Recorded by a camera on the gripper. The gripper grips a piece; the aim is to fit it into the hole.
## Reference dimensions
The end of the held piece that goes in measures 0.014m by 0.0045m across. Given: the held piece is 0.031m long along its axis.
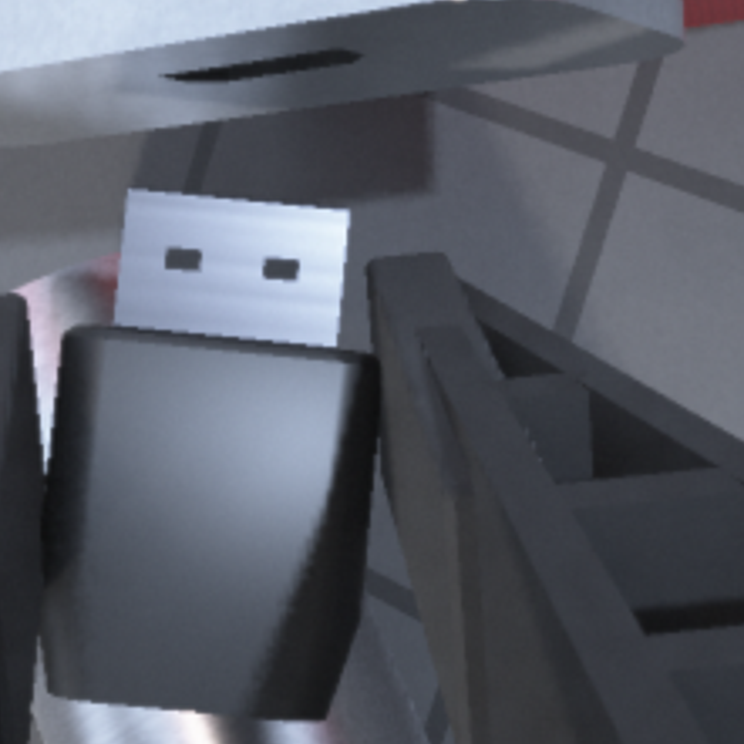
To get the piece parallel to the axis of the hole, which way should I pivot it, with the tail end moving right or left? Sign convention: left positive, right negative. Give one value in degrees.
-7
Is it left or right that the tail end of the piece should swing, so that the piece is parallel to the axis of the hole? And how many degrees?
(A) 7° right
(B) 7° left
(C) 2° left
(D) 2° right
A
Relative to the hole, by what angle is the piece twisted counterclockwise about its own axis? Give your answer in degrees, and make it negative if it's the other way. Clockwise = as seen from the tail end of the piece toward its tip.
-38
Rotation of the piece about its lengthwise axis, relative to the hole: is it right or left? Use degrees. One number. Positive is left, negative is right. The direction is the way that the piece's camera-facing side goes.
-38
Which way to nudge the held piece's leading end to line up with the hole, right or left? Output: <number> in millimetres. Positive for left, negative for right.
-2.0
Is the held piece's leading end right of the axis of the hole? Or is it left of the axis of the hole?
Left
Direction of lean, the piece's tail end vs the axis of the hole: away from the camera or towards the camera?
Away
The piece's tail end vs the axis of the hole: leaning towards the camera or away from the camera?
Away
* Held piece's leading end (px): (238, 197)
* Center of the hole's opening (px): (267, 67)
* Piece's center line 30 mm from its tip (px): (189, 679)
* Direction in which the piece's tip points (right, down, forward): [0.10, -0.99, 0.14]
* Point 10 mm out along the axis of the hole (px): (270, 223)
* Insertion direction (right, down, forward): [-0.02, -0.98, 0.21]
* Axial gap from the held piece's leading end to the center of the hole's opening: 8.1 mm
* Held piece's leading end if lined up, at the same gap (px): (270, 193)
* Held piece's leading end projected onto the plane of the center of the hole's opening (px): (236, 72)
